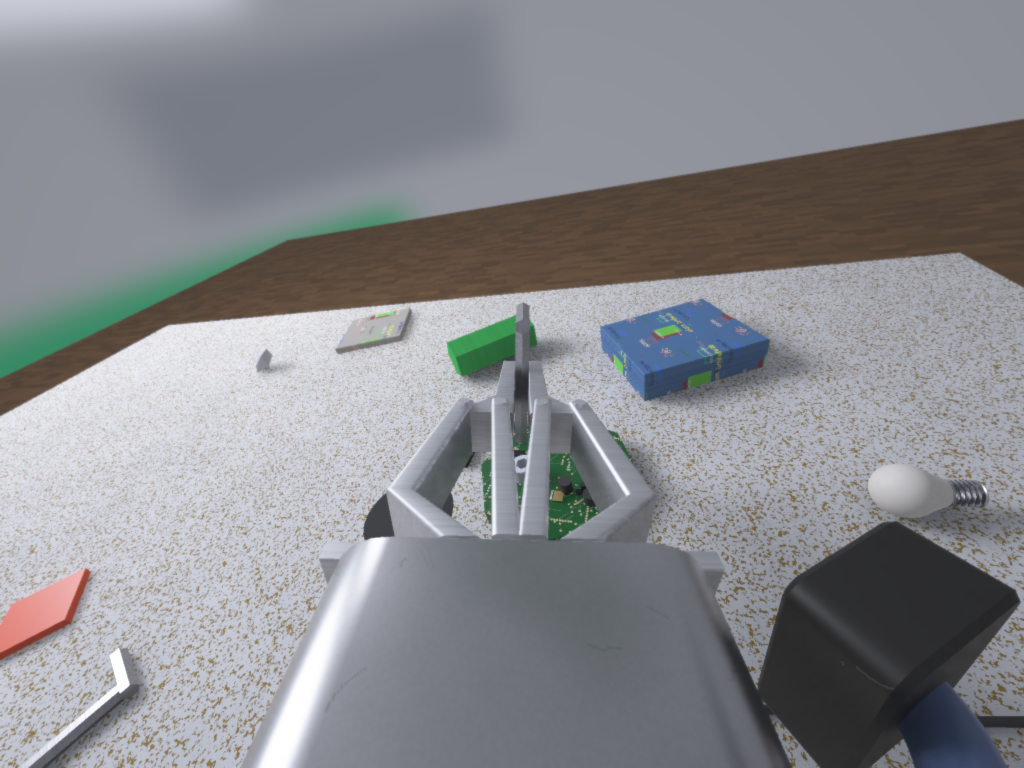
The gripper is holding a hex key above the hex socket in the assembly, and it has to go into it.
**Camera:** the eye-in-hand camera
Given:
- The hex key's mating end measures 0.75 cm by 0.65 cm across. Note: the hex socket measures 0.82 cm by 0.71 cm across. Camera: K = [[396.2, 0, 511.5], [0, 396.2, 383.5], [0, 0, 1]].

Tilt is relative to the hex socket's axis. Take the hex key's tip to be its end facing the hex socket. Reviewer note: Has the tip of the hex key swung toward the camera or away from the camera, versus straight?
The tip has swung 5° toward the camera.

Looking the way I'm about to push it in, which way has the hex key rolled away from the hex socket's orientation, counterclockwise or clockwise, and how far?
Counterclockwise, 15°.

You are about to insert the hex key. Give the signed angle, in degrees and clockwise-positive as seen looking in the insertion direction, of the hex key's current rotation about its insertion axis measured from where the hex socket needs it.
-15°

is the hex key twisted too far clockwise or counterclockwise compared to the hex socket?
counterclockwise

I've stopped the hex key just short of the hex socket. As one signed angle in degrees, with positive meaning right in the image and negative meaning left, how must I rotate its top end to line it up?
-12°

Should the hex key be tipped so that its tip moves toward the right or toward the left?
Its tip should move toward the right.

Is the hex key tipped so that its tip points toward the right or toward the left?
Its tip points toward the left.

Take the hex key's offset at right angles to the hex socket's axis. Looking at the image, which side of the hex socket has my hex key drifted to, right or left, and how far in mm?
Right, 2.5 mm

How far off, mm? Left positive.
-2.5 mm
